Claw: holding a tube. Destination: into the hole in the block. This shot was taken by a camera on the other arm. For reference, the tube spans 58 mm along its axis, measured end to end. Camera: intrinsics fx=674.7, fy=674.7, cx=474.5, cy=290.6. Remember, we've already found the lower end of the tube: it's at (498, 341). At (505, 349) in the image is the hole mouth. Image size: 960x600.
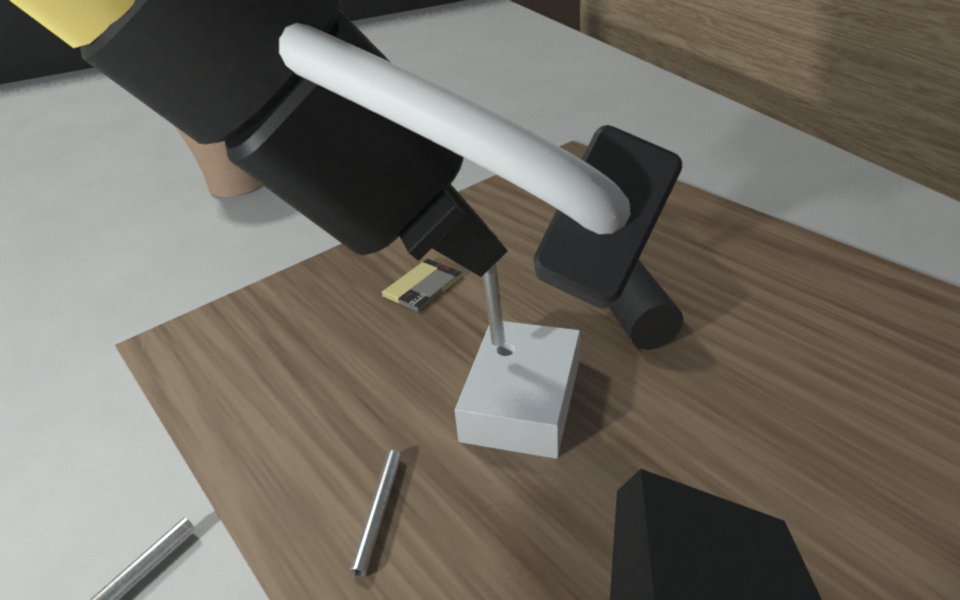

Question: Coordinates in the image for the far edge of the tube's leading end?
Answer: (498, 338)
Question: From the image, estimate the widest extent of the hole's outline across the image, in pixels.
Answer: 18
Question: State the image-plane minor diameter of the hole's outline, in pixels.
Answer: 12
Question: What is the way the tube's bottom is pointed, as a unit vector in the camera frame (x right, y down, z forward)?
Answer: [0.12, 0.87, 0.47]
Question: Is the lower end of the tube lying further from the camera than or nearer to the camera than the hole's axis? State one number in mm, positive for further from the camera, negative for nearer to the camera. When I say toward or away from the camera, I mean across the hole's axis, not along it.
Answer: -6.7
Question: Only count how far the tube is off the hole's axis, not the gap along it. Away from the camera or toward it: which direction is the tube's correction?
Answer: Away from the camera.
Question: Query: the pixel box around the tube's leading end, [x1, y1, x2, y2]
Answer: [491, 338, 505, 345]
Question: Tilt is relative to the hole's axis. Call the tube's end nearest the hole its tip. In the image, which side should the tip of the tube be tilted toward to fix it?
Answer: Left
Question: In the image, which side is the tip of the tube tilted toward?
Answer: Right
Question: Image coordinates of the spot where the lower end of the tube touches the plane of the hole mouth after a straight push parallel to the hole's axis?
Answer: (499, 359)
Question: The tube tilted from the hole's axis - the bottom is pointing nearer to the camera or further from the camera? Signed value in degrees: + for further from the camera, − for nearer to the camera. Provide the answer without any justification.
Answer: -8
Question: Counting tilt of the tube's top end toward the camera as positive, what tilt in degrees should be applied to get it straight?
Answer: 8°
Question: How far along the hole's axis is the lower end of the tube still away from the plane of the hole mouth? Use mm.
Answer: 11.2 mm
